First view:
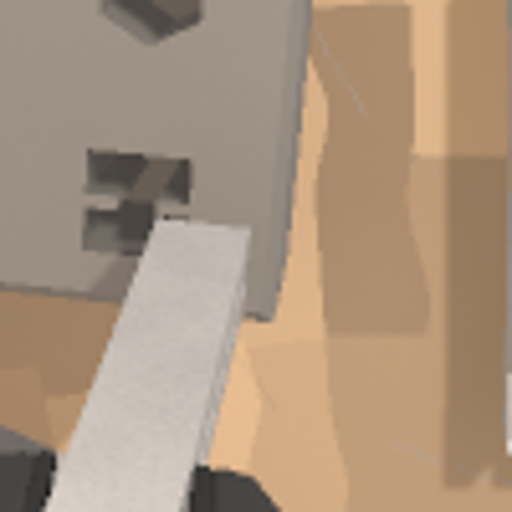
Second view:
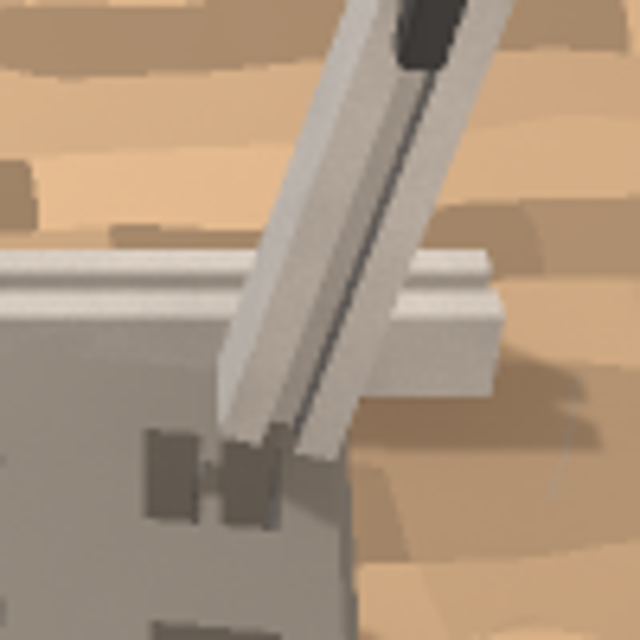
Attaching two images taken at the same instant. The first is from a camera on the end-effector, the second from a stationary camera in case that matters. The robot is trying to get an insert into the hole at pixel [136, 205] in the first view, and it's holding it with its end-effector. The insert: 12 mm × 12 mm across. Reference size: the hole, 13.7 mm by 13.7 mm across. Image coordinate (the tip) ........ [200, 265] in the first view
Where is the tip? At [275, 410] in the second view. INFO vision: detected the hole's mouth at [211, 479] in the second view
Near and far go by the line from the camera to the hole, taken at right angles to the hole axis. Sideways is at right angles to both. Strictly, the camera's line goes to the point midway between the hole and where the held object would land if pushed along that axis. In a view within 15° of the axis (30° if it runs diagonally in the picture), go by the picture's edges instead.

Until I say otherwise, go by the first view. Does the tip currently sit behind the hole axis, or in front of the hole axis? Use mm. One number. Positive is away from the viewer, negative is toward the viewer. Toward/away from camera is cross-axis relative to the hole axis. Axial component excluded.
2.5
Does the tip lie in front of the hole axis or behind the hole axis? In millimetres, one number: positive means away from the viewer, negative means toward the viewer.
2.5
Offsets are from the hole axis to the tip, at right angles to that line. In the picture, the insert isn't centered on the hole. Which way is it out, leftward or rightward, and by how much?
Rightward, 10.9 mm
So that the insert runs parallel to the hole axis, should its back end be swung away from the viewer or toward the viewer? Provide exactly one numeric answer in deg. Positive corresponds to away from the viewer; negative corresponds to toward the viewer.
-9
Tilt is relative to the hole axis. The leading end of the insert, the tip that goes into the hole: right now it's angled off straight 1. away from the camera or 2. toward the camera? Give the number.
2
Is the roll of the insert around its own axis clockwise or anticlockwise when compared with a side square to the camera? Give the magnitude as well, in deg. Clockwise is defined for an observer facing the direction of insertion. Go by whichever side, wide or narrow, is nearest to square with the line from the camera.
anticlockwise, 11°
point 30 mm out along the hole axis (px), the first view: [95, 268]
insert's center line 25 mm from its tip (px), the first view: [172, 357]
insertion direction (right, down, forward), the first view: [0.20, -0.42, 0.89]
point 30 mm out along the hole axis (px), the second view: [242, 253]
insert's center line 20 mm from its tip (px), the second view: [329, 266]
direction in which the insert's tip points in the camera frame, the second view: [-0.14, 0.79, 0.59]
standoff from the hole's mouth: 2.1 mm
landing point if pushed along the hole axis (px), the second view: [273, 425]
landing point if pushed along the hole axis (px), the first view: [202, 261]
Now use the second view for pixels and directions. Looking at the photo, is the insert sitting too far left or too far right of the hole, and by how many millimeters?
Too far right, 5.4 mm
